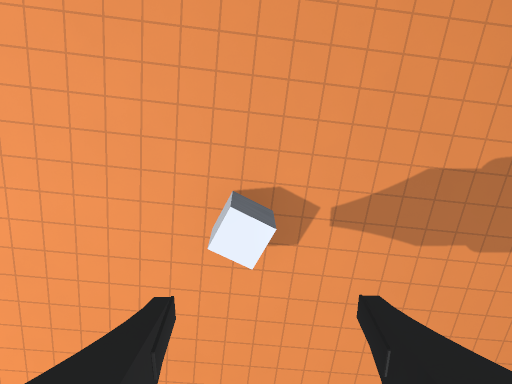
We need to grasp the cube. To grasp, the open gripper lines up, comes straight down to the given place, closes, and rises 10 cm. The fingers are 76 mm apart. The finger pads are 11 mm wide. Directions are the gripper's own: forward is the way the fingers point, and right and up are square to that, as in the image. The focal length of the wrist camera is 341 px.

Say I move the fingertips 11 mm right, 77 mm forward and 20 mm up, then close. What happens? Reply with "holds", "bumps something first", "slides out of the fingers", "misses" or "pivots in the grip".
slides out of the fingers
